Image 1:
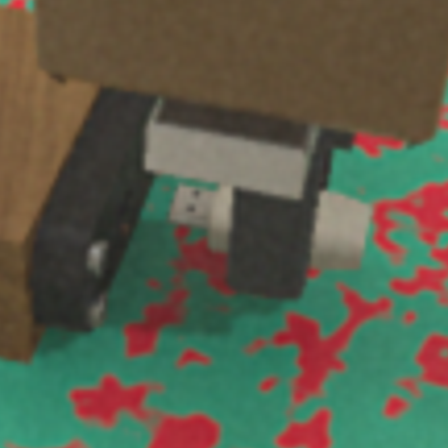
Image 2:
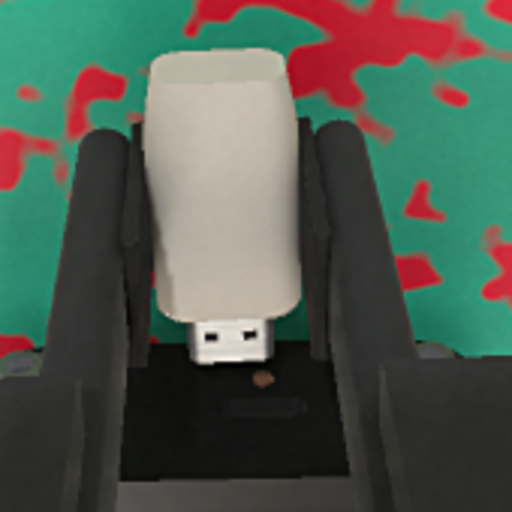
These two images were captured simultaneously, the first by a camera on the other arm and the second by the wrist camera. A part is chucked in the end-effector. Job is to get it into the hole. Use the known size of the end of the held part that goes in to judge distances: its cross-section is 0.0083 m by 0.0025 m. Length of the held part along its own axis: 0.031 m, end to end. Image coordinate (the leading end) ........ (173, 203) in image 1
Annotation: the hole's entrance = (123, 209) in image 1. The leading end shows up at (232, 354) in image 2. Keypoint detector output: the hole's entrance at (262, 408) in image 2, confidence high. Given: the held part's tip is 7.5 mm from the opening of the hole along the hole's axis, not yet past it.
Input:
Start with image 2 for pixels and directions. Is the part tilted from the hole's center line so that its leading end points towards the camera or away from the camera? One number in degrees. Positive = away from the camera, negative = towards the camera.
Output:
0

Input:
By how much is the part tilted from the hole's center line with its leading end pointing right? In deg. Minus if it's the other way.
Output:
1

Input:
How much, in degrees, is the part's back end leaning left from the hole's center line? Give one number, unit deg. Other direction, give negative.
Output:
1

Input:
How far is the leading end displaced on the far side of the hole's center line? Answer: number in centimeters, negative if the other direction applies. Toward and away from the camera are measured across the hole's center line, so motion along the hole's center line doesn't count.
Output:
-0.06

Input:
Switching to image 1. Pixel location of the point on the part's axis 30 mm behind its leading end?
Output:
(357, 236)

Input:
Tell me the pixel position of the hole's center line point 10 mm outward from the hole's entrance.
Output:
(184, 220)

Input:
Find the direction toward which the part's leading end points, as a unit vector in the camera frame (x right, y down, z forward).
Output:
[-0.98, -0.19, 0.08]

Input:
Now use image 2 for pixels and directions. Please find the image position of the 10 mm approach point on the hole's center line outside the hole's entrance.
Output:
(261, 329)

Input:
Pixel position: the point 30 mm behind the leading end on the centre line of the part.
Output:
(218, 79)

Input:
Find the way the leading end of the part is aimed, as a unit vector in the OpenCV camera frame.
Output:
[0.02, 0.87, 0.50]

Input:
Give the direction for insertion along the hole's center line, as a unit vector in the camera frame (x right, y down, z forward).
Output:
[0.01, 0.87, 0.49]

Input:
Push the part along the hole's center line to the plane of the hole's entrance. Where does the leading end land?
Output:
(234, 413)

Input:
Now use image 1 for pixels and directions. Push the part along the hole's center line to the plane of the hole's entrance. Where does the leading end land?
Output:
(127, 195)
